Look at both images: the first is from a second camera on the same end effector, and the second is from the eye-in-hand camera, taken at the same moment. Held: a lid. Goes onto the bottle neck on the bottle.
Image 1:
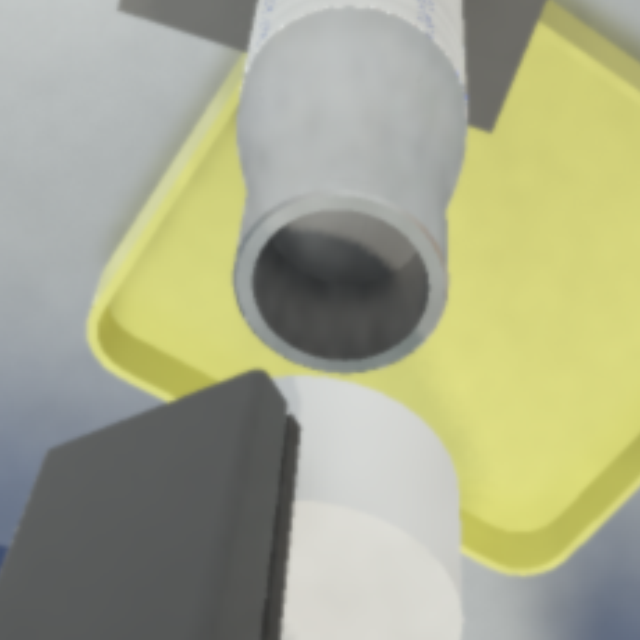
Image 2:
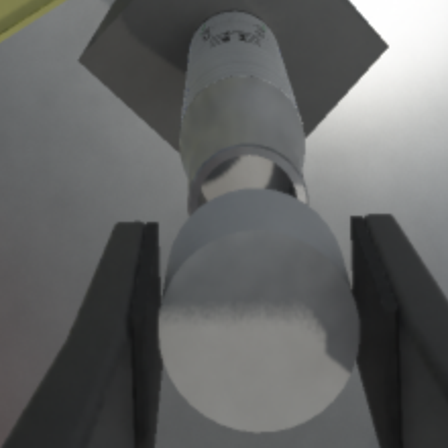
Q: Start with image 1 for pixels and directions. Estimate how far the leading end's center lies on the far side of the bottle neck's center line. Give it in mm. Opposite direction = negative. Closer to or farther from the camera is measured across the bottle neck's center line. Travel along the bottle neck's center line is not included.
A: 1
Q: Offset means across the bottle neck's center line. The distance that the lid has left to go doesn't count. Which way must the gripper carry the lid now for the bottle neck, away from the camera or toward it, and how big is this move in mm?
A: Toward the camera, 1 mm.
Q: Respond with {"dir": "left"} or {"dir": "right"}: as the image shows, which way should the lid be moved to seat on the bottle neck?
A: {"dir": "right"}
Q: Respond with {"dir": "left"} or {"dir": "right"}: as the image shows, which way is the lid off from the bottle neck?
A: {"dir": "left"}
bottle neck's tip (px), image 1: x=340, y=288
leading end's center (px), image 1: x=307, y=494
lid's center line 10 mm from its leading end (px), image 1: x=300, y=582
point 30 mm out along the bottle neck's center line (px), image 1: x=326, y=491
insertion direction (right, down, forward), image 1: [-0.01, -0.66, 0.75]
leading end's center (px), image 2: x=255, y=277
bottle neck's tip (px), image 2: x=248, y=205
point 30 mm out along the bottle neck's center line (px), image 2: x=256, y=290
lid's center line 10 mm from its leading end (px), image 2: x=257, y=313
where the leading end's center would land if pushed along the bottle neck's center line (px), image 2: x=247, y=194
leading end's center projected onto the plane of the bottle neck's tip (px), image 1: x=324, y=294
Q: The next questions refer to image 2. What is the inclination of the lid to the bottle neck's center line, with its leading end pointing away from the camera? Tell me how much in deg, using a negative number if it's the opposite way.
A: 1
